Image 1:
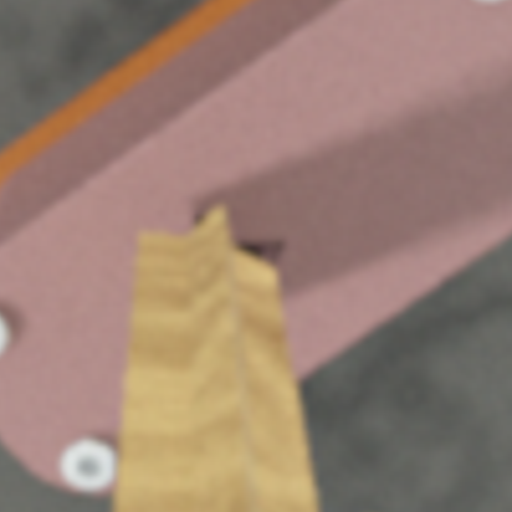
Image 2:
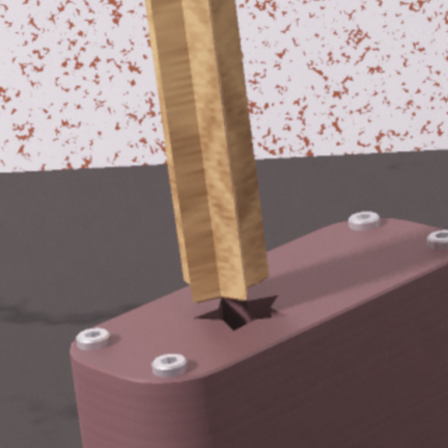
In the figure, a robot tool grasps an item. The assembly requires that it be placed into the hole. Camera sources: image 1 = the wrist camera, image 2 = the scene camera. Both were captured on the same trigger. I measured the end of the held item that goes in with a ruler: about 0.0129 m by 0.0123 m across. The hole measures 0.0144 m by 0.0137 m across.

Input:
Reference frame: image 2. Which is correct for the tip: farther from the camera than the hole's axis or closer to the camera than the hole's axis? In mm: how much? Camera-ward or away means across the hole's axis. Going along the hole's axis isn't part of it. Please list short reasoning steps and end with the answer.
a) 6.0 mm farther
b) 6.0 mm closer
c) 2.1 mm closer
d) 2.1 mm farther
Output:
Image 2: tip at (225, 288), hole at (242, 311)
Image 1: tip at (201, 269), hole at (221, 284)
Let g be the gap along the axis, d the offset away from image 2's camera, and s the offset to the right in image 2
s ≈ -2.3 mm
In image 2 it looks 3.6 mm out along the axis: 0.93 g + 0.37 d = 3.6
In image 1 it looks -1.7 mm out along the axis: 0.29 g - 0.92 d + 0.27 s = -1.7
Solving: g = 3.0 mm, d = 2.1 mm
Answer: d

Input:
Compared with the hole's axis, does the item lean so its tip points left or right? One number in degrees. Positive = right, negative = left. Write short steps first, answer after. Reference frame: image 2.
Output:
Tip at (225, 288)
30 mm back along its center line: (200, 99)
If it were straight, that would be at (204, 94)
The difference has a component of 4.8 px left
At about 7.01 px/mm, that's 4.8 / 7.01 = 0.7 mm
Its tail end leans asin(0.7 / 30) = 1° that way, so its tip points right
Answer: 1

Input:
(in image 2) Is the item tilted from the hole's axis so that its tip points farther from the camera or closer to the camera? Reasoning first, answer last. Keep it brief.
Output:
If it were straight, the item would be seen about 69° from end-on
It's seen about 65° from end-on
Its tail end leans 69 - 65 = 4° closer to the camera, so its tip points farther from the camera
Answer: Farther

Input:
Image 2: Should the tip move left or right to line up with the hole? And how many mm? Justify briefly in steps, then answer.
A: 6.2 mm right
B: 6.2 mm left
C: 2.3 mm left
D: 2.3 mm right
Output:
Tip at (225, 288), hole at (242, 311)
Gap along the axis ≈ 3.0 mm
Pushed straight in, it lands at (227, 307)
Its miss has a component of 15.2 px left
Scale that way ≈ 6.73 px/mm
Offset = 15.2 / 6.73 = 2.3 mm
Answer: D
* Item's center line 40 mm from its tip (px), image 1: (208, 471)
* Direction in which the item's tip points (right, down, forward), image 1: [-0.08, -0.40, 0.92]
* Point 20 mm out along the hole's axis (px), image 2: (229, 183)
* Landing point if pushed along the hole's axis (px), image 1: (199, 260)

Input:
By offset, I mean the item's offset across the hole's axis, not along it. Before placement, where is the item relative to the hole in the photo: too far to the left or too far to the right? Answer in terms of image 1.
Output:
It's too far to the left.

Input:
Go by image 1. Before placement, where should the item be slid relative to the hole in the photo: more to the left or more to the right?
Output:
It should be slid more to the right.

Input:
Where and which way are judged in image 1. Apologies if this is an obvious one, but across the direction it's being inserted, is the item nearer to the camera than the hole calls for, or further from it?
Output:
nearer

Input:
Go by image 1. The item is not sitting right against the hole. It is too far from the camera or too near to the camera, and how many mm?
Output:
Too near to the camera, by 2.7 mm.
